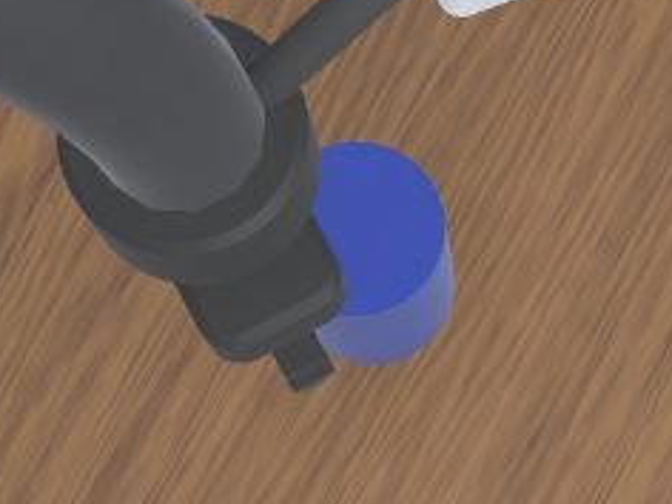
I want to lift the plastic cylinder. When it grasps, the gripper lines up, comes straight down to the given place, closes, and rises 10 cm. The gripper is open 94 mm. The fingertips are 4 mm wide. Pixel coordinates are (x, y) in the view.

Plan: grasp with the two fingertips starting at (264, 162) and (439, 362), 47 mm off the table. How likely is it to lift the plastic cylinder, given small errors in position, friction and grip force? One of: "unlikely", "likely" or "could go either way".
likely
